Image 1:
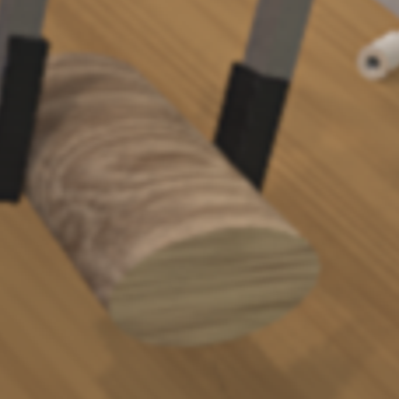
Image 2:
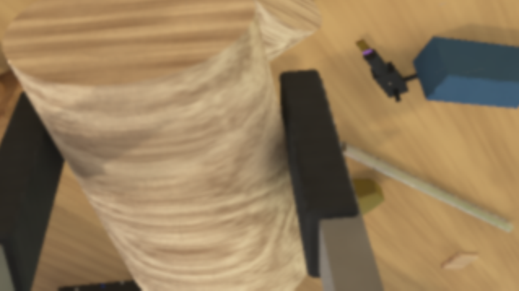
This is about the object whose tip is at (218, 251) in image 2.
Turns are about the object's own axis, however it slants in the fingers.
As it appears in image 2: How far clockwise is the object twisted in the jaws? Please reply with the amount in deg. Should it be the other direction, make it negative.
8

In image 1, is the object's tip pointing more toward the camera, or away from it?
Toward

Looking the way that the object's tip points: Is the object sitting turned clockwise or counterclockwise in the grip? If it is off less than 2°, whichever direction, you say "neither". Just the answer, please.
Clockwise

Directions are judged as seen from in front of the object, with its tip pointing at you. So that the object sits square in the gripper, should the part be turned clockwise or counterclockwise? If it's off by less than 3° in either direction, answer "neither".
Clockwise
